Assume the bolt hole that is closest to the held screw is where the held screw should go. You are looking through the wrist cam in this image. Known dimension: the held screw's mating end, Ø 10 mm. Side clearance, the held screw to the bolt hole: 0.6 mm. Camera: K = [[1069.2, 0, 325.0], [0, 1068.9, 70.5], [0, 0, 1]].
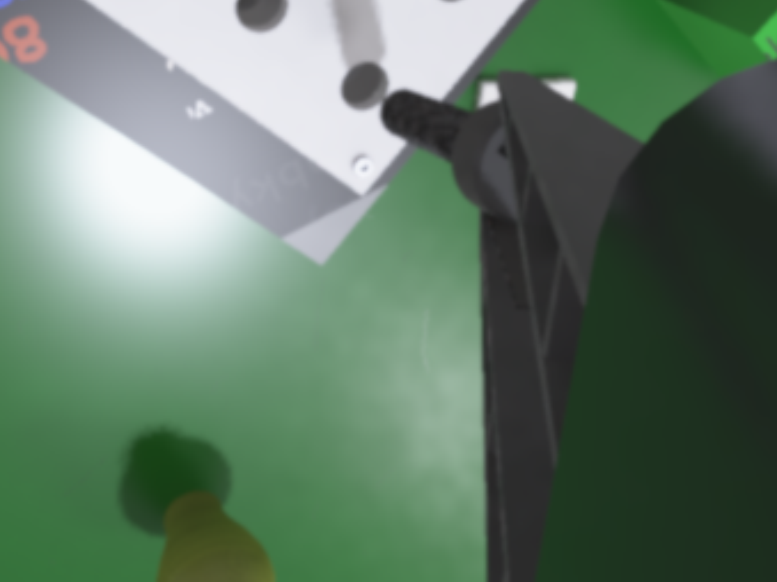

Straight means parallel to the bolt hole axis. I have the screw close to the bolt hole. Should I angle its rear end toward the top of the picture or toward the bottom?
Bottom
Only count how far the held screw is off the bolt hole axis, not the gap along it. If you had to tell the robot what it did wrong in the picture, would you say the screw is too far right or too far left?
I'd say it's too far right.
